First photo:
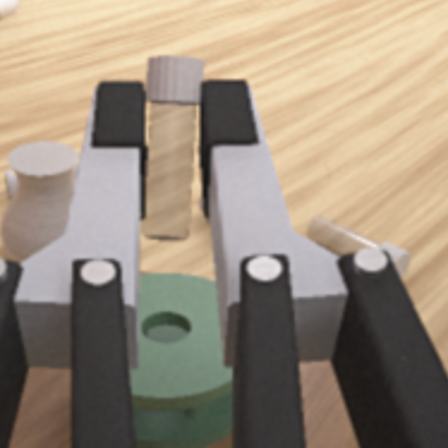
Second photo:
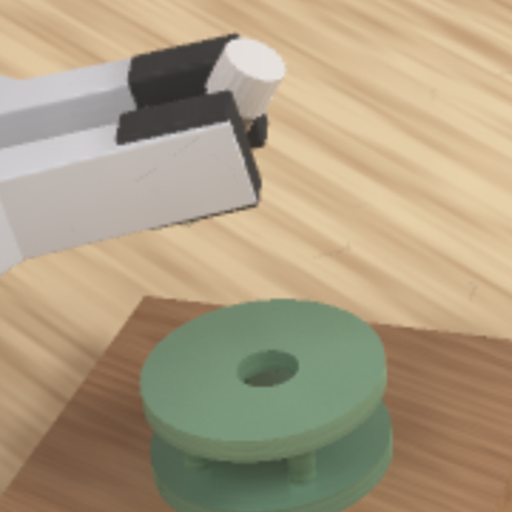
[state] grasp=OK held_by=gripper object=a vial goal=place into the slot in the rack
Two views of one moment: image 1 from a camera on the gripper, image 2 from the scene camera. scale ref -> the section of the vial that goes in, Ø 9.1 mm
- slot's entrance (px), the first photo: (166, 327)
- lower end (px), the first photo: (165, 238)
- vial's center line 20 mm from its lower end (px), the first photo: (171, 138)
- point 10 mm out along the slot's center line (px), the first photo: (165, 295)
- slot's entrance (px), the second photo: (267, 368)
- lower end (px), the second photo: (176, 210)
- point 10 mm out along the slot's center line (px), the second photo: (262, 323)
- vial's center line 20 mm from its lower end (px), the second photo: (220, 127)
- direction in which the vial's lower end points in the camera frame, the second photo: [-0.47, 0.76, 0.45]
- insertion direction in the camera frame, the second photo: [0.02, 0.88, 0.47]
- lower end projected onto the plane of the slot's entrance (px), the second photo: (197, 372)
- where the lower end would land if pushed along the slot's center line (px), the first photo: (166, 364)
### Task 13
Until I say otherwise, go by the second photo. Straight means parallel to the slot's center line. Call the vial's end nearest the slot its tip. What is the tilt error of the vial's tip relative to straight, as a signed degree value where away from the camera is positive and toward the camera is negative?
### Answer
+9.0°
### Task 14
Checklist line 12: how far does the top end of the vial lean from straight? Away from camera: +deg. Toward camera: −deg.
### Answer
-9.0°
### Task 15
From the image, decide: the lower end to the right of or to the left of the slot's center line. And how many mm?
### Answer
12.5 mm left
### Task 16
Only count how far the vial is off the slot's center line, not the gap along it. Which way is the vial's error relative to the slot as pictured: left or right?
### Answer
Left
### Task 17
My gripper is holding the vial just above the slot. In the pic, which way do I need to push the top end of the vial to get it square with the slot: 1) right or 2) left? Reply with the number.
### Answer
2
